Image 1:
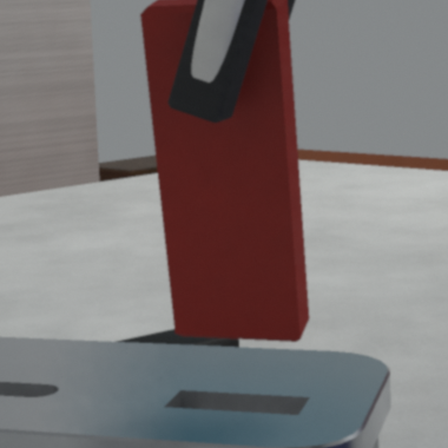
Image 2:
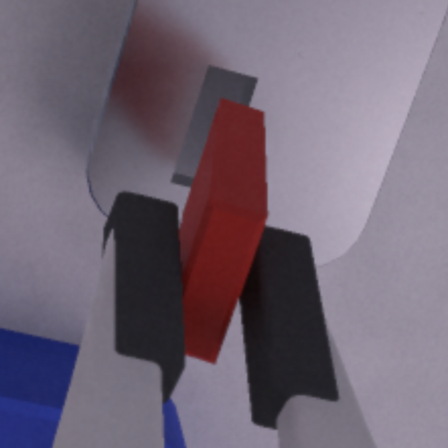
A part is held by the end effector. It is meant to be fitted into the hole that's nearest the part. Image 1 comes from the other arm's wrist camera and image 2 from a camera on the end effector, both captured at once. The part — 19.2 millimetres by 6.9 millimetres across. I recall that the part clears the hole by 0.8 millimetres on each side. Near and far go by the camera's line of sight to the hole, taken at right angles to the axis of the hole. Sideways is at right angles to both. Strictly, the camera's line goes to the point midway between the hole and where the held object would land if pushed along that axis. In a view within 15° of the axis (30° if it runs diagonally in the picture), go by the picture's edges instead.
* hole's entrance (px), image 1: (237, 402)
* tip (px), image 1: (242, 331)
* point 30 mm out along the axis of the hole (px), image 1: (229, 208)
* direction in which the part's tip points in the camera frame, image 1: [0.10, 0.94, 0.32]
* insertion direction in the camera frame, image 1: [0.04, 0.99, 0.13]
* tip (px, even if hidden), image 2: (223, 160)
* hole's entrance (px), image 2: (214, 131)
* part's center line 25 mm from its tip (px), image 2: (218, 212)
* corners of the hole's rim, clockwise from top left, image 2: (208, 64), (258, 78), (219, 194), (170, 182)
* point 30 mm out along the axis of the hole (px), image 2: (250, 196)
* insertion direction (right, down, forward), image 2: [-0.10, -0.31, 0.94]
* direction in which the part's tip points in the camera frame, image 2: [0.10, -0.26, 0.96]
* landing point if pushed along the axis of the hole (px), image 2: (211, 138)
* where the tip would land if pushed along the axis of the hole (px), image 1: (245, 402)
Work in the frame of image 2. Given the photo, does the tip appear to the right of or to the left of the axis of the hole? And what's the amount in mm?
1 mm left
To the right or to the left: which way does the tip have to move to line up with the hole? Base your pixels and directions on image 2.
right
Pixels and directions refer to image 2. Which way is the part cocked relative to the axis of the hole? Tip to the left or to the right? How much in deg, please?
9° right
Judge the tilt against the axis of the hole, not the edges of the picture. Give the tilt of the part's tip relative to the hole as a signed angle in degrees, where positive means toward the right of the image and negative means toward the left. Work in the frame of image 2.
+9°
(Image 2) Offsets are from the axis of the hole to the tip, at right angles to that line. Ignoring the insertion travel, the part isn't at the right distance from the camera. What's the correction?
Bring it closer to the camera.
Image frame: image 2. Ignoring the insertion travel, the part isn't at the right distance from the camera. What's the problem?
It's too far from the camera.
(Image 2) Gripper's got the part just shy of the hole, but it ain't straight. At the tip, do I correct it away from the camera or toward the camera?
Toward
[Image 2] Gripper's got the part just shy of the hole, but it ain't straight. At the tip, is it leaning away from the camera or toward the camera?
Away
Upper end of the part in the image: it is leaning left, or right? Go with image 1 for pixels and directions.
left
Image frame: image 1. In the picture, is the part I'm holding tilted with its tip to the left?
No
